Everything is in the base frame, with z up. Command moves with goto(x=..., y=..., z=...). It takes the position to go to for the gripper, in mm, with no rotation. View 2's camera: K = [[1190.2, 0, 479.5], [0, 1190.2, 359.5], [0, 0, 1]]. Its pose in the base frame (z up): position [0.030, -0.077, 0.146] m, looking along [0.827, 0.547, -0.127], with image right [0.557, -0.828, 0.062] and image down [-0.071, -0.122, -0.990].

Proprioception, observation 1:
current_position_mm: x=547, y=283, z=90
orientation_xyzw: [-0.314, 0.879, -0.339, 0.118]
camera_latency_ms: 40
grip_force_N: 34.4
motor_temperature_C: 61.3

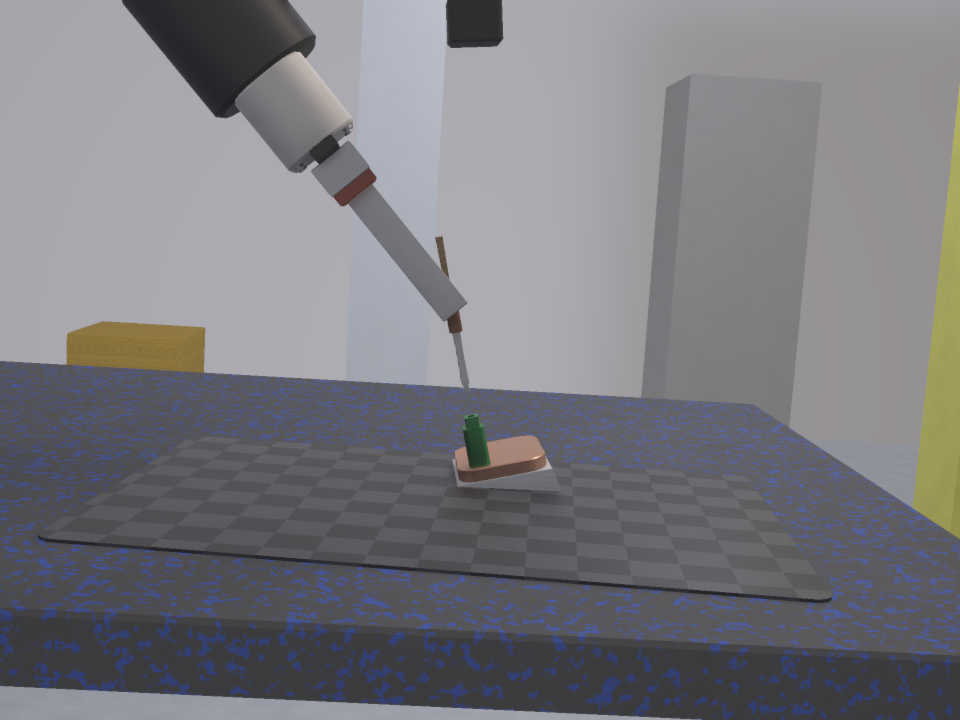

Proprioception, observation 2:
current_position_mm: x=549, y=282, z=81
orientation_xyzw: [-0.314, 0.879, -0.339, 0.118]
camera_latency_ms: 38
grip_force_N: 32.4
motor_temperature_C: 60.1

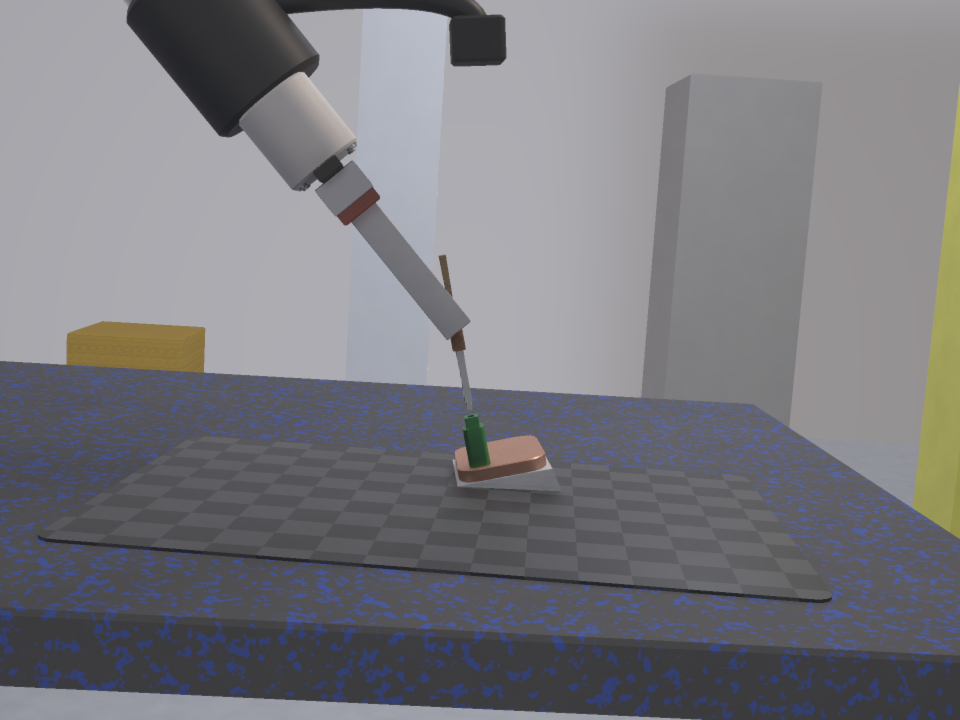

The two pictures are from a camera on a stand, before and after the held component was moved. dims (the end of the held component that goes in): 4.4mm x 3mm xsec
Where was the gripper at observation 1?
x=547, y=283, z=90
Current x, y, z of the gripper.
x=549, y=282, z=81
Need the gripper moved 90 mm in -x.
goto(x=459, y=282, z=81)
